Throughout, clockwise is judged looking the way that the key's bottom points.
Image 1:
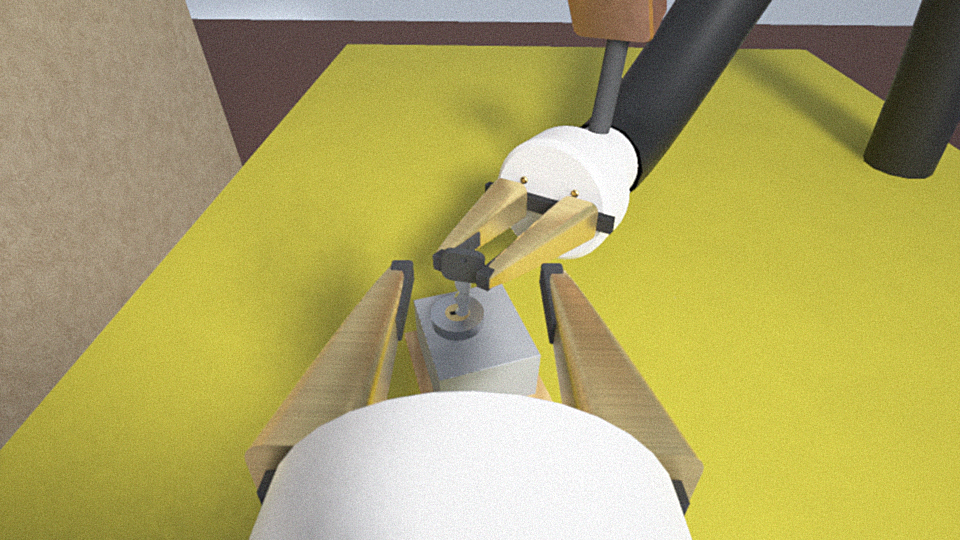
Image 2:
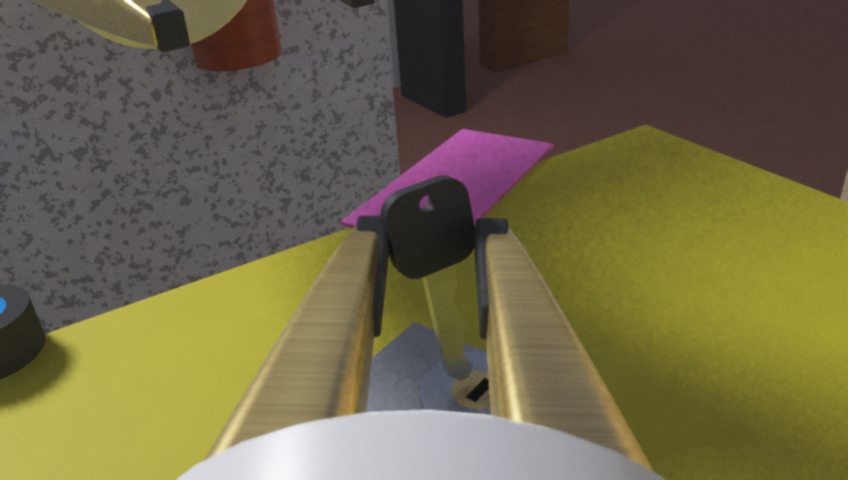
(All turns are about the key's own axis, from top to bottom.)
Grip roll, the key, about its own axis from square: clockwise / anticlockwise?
Anticlockwise
